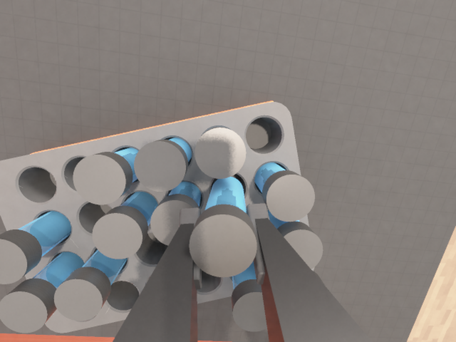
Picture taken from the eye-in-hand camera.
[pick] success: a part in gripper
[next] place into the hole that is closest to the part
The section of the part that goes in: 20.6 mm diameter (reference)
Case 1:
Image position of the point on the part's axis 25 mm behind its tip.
[226, 203]
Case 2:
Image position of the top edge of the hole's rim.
[228, 172]
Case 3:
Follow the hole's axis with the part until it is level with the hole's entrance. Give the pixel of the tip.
[227, 190]
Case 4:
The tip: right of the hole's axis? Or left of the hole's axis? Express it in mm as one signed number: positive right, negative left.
-0.8
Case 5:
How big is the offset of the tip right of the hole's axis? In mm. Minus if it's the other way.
-0.8
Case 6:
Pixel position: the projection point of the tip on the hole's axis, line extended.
[228, 191]
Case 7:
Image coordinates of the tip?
[227, 191]
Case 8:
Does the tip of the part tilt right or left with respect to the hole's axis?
Right
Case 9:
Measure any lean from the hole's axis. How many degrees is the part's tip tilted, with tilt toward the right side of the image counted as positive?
4°
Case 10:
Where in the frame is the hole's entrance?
[228, 189]
